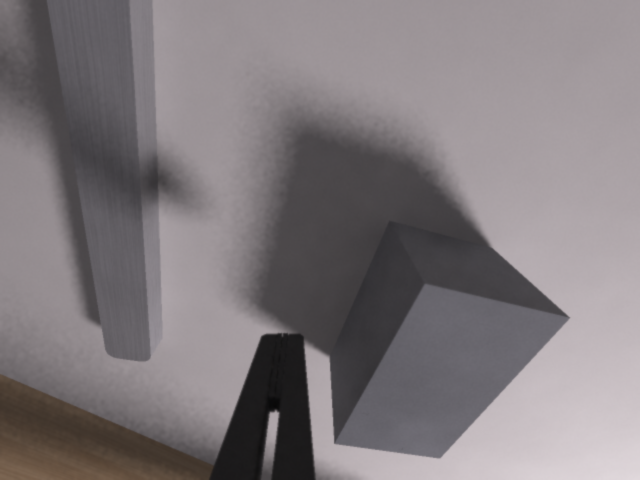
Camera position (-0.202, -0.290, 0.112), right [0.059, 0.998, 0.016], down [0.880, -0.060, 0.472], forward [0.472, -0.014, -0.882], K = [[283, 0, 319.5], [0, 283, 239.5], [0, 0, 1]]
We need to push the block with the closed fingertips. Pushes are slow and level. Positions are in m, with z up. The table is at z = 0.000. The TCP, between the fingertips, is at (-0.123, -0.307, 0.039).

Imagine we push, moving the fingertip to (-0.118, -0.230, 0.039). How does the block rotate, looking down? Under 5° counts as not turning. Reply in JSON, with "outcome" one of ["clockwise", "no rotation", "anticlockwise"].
{"outcome": "clockwise"}

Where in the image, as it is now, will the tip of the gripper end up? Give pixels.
(494, 337)
